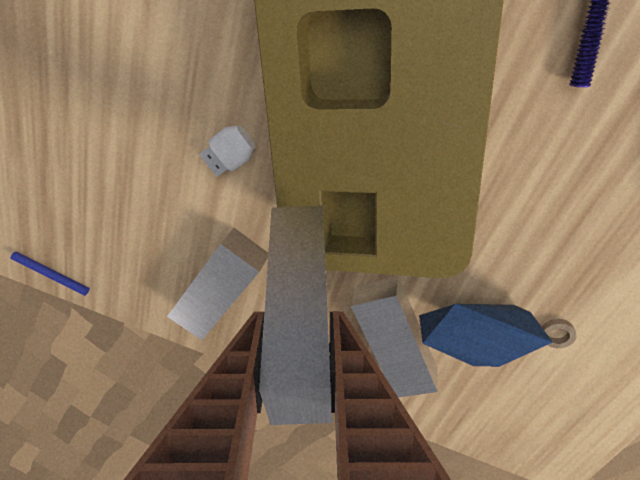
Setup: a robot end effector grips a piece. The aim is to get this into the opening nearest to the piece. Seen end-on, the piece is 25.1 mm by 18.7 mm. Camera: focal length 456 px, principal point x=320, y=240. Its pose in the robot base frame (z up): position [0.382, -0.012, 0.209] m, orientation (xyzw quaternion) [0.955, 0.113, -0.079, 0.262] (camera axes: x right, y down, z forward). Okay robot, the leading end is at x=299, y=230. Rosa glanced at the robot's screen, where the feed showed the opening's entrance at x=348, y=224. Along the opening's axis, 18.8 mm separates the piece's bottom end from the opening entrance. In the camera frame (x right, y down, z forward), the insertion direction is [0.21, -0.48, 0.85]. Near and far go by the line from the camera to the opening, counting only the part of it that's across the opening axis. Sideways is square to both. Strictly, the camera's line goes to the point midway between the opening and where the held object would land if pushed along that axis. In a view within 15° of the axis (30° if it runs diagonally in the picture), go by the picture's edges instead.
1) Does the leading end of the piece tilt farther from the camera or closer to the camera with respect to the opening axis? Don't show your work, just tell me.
Closer
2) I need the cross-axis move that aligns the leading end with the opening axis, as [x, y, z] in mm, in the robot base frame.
[16.8, -2.4, 0.0]
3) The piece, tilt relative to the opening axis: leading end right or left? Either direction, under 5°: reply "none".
Left
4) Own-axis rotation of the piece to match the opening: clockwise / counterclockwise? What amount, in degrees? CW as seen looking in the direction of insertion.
3° counterclockwise
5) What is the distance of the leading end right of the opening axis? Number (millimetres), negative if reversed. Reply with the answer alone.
-17.0
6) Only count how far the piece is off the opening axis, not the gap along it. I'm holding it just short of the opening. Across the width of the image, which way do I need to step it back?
To the right.
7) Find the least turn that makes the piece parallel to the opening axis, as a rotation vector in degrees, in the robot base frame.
[-16, -16, 0]
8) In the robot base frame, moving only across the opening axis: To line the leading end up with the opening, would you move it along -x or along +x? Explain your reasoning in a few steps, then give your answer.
Move right ≈ 17.0 mm, along [0.98, -0.18, 0.00]
Move farther from the camera ≈ -0.6 mm, along [-0.18, -0.98, 0.00]
x: 17.0 × 0.98 + -0.6 × -0.18 = 16.8 mm
So: +x
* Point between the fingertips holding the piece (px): x=299, y=330
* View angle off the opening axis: 29°
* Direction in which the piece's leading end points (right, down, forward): [-0.02, -0.75, 0.67]
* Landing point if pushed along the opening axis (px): x=310, y=209
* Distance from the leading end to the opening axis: 17.0 mm
